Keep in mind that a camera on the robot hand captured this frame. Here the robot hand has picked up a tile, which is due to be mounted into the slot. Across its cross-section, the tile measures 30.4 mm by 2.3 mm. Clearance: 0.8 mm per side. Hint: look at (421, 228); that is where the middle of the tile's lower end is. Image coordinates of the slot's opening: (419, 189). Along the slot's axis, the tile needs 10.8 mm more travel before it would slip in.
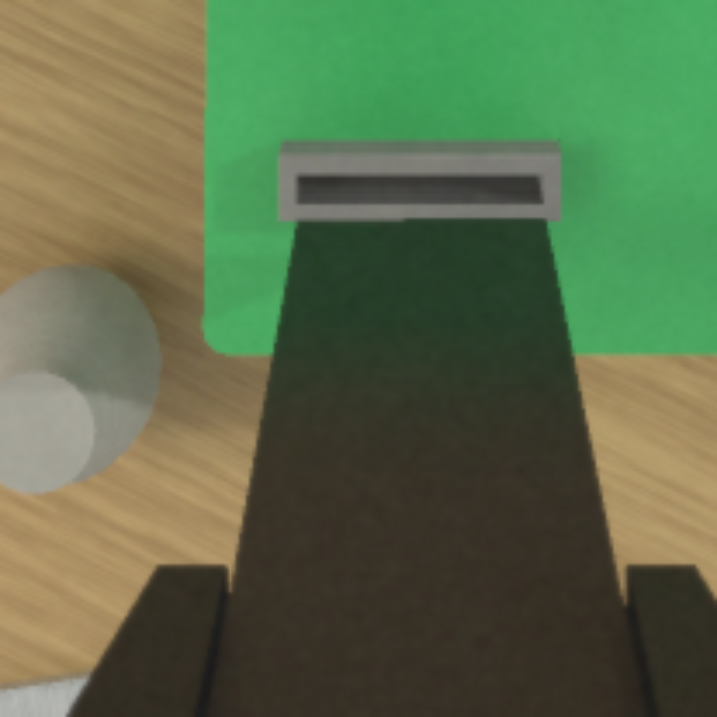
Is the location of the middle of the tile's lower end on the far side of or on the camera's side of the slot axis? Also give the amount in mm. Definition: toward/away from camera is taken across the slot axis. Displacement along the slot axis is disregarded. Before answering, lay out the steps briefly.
Tip at (421, 228), slot at (419, 189)
Gap along the axis ≈ 10.8 mm
Pushed straight in, it lands at (421, 192)
Its miss has a component of 3.6 px away from the camera
Scale that way ≈ 7.97 px/mm
Offset = 3.6 / 7.97 = 0.5 mm
=> Far side, 0.5 mm

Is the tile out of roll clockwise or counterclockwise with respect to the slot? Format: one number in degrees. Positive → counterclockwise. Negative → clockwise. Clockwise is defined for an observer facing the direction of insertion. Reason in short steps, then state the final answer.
Across its tip, its midline runs from (297, 228) to (546, 227)
Matched to the slot, that would run from (297, 228) to (546, 227)
So it's rolled about 0°
=> 0
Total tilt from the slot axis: 0°
